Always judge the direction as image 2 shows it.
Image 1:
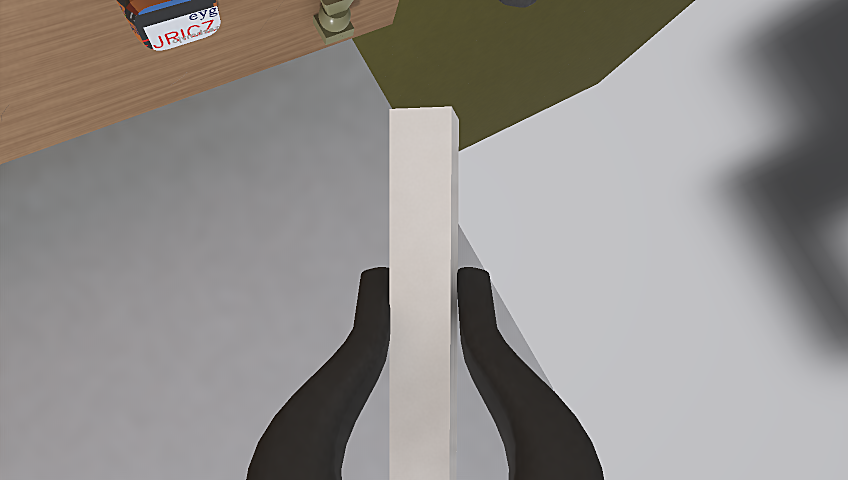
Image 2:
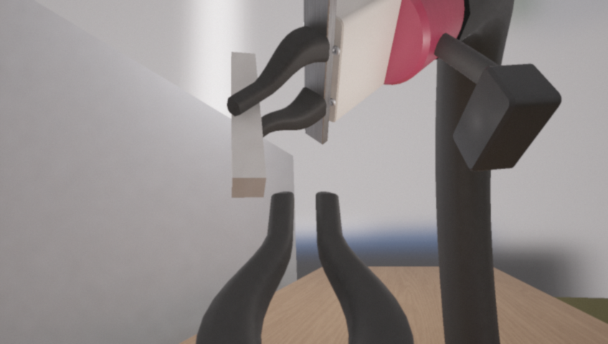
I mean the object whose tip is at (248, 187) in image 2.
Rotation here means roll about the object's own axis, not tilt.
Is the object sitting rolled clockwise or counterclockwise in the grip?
Clockwise

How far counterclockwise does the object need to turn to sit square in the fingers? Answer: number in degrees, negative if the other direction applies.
11
